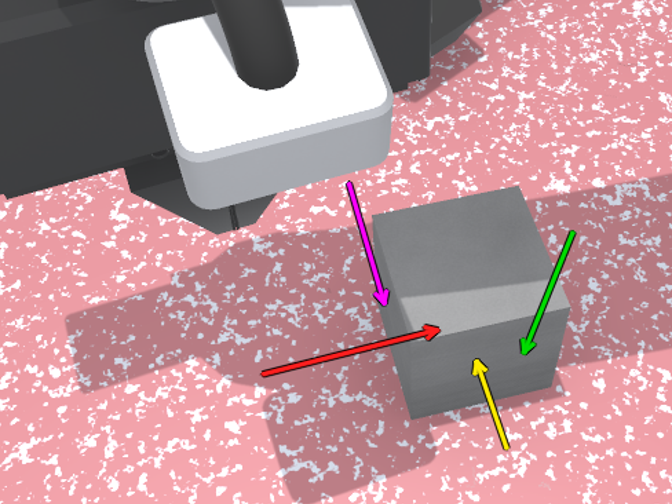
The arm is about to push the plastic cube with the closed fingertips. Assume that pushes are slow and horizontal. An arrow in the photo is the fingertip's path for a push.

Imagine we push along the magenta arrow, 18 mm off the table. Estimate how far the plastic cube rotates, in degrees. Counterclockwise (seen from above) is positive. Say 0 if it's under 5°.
16

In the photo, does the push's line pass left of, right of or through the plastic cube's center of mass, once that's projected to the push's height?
Left of it

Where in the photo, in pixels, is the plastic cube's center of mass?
(464, 303)

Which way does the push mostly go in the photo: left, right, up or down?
down
